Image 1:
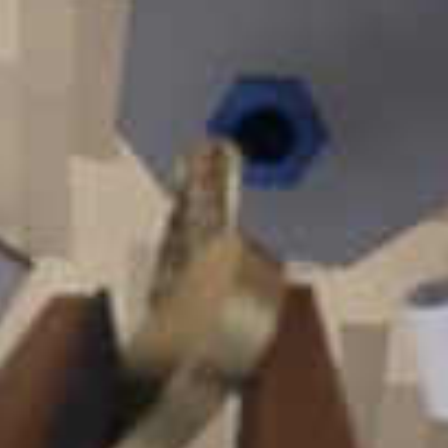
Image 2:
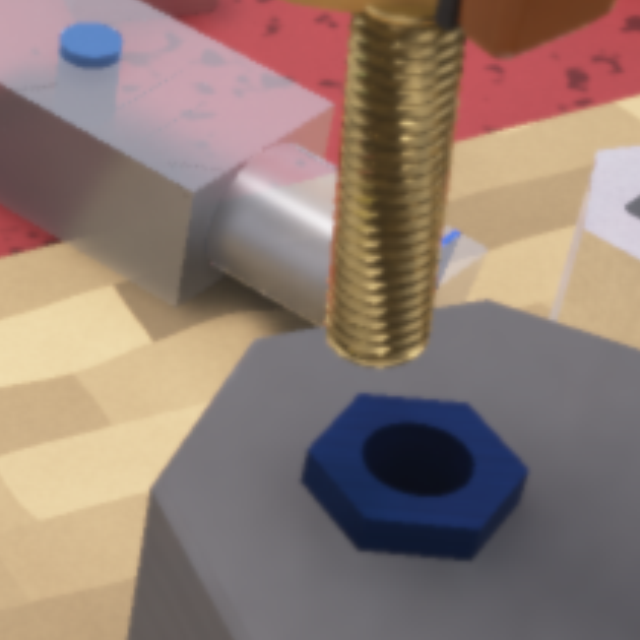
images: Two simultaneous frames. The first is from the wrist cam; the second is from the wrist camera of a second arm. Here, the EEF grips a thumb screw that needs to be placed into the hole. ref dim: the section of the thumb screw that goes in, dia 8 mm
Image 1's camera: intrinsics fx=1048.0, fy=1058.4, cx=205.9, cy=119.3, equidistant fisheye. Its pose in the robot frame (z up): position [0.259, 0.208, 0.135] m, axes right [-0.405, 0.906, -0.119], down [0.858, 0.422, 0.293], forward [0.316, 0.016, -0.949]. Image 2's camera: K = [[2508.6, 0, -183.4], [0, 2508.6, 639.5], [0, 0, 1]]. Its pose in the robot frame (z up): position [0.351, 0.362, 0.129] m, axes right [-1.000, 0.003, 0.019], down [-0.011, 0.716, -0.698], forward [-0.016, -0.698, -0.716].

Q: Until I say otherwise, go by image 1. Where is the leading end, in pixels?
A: [212, 164]
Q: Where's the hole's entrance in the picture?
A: [265, 136]
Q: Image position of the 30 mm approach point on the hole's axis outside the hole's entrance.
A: [247, 223]
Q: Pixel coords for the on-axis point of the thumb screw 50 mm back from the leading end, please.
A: [160, 428]
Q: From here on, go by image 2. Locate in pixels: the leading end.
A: [377, 334]
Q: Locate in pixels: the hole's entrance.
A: [418, 459]
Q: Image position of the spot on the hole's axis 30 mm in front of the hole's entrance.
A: [502, 128]
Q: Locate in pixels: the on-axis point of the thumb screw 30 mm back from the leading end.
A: [410, 4]
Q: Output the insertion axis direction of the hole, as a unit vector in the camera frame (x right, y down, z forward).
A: [-0.02, 0.70, 0.72]
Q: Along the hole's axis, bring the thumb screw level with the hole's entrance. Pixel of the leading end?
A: [358, 414]
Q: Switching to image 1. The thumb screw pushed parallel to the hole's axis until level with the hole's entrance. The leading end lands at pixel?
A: [219, 144]
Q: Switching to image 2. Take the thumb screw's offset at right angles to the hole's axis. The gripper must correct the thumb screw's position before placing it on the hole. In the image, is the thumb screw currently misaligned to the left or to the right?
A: To the left
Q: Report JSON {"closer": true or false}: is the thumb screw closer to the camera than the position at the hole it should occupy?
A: {"closer": false}
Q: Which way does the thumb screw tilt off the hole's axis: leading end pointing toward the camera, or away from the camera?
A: away
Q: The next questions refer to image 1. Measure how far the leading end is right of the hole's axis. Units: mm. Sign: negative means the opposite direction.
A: -5.7
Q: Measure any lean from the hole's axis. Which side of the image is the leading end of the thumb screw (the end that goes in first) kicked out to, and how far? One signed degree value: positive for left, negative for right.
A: 3°
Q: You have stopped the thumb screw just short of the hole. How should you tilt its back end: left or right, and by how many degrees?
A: Left, 3°
